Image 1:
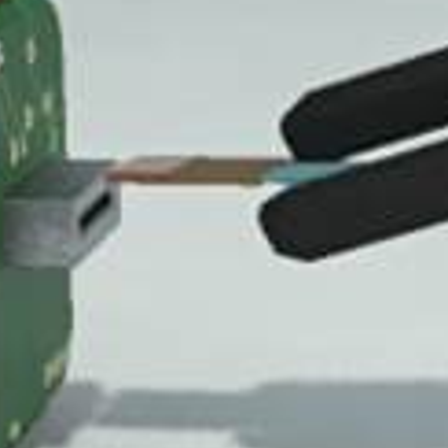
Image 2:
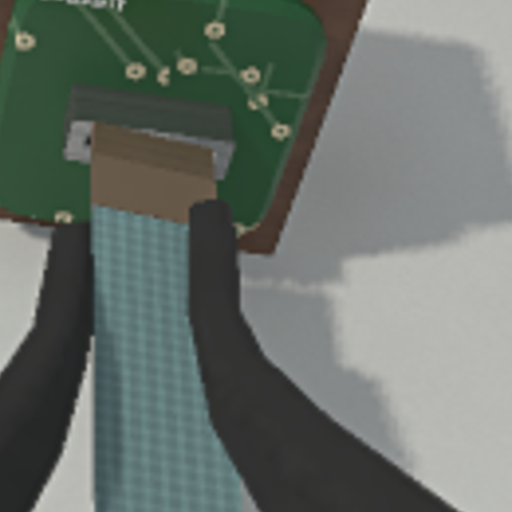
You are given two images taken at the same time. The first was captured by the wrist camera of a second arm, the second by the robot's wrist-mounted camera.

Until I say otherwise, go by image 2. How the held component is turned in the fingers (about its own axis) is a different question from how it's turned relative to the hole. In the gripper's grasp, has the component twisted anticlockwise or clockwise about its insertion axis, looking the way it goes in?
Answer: Clockwise
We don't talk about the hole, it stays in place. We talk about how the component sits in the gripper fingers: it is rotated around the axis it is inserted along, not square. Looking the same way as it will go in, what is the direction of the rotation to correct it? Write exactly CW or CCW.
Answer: CCW
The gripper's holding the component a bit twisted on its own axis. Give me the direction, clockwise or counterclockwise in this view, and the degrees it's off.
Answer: Clockwise, 29°
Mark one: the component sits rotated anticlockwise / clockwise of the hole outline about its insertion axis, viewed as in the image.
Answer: clockwise
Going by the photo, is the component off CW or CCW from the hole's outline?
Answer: It's off 6° CW.
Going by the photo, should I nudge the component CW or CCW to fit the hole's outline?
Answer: Nudge it 6° CCW.
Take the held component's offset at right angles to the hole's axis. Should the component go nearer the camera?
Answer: No
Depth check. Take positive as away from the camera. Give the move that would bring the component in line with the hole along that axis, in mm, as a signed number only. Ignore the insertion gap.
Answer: +3.0
